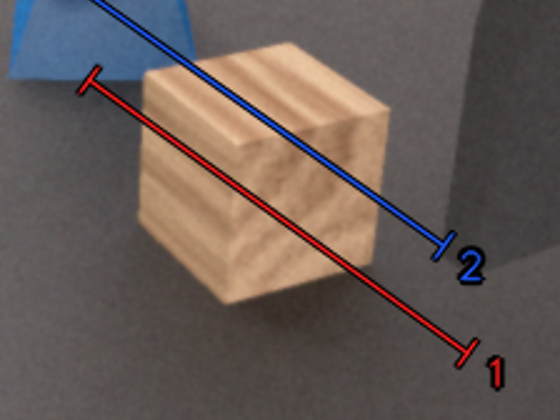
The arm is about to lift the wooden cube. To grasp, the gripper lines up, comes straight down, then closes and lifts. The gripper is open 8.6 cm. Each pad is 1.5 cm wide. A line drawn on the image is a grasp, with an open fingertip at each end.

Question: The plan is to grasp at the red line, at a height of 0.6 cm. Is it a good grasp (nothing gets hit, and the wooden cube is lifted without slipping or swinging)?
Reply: Yes
